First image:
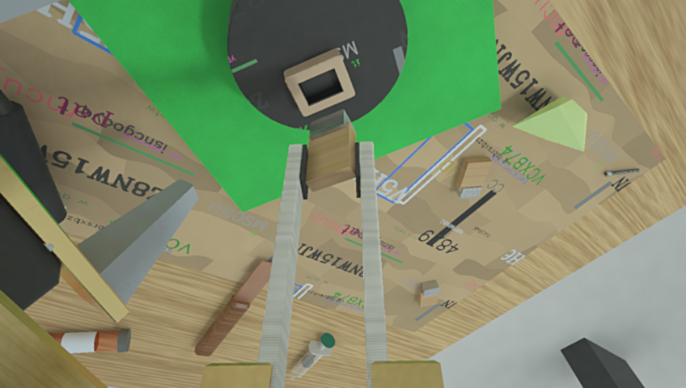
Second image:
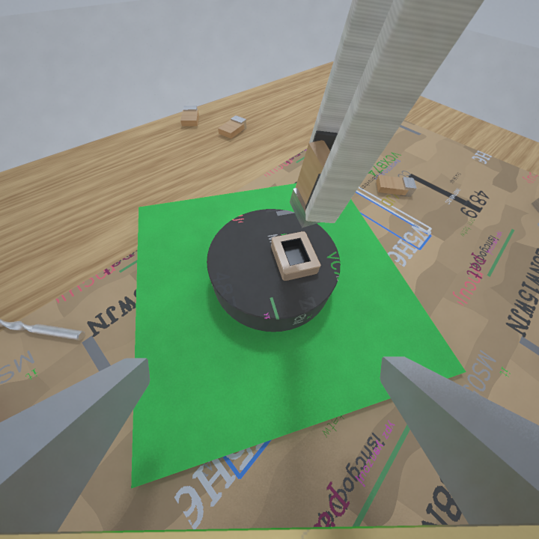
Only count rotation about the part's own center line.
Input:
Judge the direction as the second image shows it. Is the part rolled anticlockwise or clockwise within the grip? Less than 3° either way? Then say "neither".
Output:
Anticlockwise
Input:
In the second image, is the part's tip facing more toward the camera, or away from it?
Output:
Away
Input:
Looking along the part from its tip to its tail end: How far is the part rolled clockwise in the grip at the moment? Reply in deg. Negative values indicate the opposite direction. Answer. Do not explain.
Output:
23.1
